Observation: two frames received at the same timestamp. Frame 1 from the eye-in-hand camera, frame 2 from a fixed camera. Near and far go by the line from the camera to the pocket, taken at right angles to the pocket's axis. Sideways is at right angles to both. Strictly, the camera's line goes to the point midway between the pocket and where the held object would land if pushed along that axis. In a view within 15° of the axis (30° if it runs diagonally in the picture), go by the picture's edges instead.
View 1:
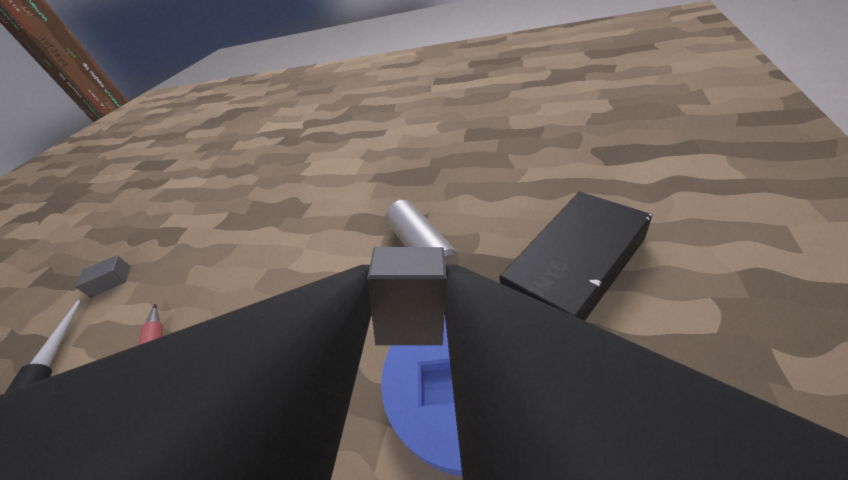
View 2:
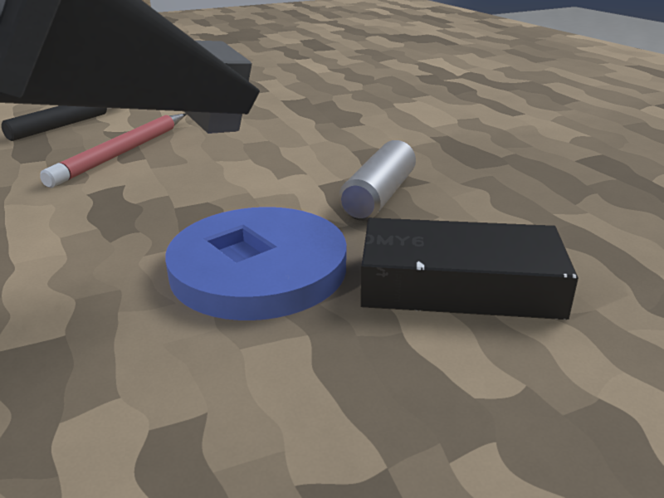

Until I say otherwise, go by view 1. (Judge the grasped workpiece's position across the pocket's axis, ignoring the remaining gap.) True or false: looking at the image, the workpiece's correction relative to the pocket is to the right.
True
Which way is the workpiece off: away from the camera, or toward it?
toward
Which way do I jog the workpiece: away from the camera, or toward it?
away
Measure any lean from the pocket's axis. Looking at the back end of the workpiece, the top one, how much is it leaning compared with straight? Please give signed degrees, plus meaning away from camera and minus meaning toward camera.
+5.0°
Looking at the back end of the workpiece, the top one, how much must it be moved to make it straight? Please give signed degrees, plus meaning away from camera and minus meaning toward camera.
-5.0°
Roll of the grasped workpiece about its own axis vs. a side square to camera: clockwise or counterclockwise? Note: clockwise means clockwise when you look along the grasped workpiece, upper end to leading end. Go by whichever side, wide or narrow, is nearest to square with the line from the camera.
clockwise
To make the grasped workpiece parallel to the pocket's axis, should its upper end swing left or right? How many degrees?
left, 15.0°
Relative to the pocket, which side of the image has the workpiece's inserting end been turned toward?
Left
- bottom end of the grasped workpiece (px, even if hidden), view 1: (409, 329)
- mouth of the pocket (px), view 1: (448, 380)
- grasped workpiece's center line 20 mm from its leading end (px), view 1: (408, 273)
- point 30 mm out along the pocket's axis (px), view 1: (432, 341)
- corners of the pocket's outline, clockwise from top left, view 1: (420, 364), (474, 357), (479, 399), (420, 404)
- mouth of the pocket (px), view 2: (239, 242)
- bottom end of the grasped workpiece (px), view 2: (209, 121)
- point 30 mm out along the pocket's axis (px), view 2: (232, 167)
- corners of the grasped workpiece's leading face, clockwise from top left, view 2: (183, 111), (211, 110), (236, 131), (207, 133)
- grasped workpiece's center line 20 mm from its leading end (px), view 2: (219, 63)
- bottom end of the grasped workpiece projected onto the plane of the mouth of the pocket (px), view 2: (223, 243)
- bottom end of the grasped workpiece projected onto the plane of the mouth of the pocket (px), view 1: (440, 394)
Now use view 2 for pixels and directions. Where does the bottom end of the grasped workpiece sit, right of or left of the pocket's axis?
left
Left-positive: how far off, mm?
5.9 mm
